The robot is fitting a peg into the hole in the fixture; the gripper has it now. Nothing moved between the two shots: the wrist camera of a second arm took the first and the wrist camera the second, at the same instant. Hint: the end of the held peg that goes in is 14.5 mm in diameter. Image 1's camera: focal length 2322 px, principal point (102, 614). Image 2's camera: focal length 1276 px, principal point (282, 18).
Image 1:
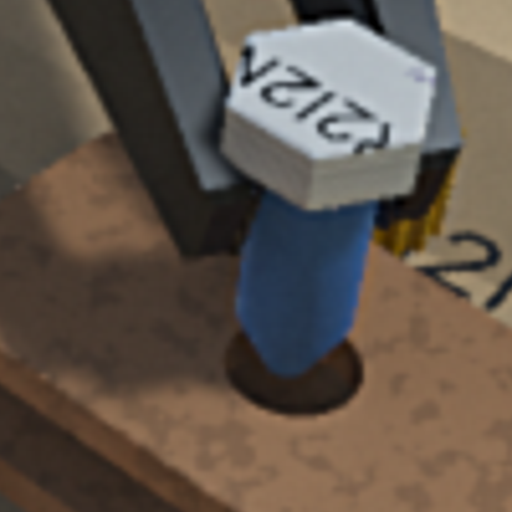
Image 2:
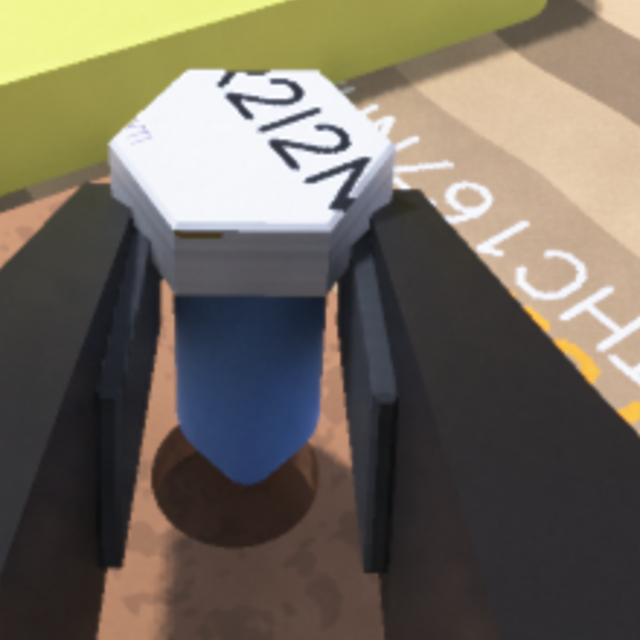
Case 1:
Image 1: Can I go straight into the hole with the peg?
Yes. It's lined up and straight, so push it straight in.
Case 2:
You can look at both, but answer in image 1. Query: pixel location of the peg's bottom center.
(286, 360)
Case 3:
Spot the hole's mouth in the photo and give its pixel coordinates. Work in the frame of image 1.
(293, 366)
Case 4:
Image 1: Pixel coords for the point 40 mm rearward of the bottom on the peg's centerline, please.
(329, 105)
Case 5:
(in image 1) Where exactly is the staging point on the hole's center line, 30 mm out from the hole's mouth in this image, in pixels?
(324, 181)
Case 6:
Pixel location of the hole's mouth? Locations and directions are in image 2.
(235, 472)
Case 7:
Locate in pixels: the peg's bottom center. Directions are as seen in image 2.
(247, 461)
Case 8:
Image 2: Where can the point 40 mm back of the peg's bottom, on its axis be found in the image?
(252, 166)
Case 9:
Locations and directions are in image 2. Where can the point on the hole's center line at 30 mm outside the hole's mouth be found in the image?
(238, 265)
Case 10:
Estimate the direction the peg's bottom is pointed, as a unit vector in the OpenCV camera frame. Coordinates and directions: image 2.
[-0.03, 0.84, 0.55]
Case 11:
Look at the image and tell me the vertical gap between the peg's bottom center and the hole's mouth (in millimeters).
1.5 mm
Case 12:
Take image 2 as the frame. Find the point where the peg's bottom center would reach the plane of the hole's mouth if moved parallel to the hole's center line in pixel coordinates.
(247, 470)
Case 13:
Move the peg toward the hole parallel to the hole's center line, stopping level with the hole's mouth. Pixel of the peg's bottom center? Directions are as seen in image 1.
(285, 369)
